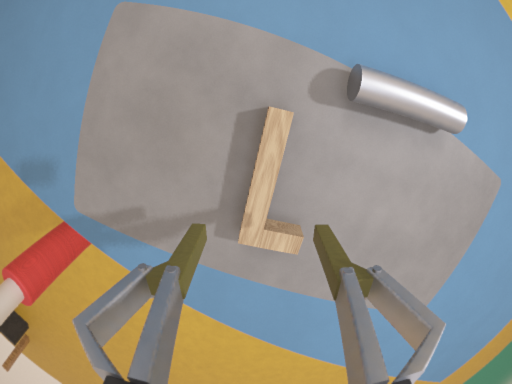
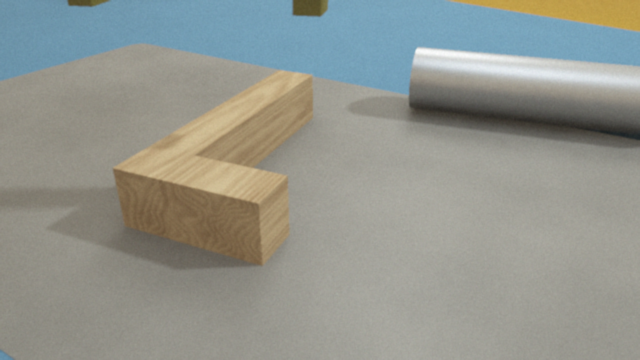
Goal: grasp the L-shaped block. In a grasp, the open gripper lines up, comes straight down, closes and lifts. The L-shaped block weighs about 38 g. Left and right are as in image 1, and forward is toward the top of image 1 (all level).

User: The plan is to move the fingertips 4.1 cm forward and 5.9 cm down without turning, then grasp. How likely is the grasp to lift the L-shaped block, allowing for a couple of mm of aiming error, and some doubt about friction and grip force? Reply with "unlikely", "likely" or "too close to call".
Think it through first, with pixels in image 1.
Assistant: Open fingertips: (217, 152) and (302, 152)
Their height above the table: 0.8 cm
Way in: clear.
The fingers overlap it by 1.5 cm from their tips.
Width at the pads: 1.9 cm
Once gripped, the pads press on it about 5° from head-on.
Weight: about 38 g
Center of mass: (267, 193), 3.4 cm horizontally from the middle of where it's gripped
The pads can hold that.
Answer: likely
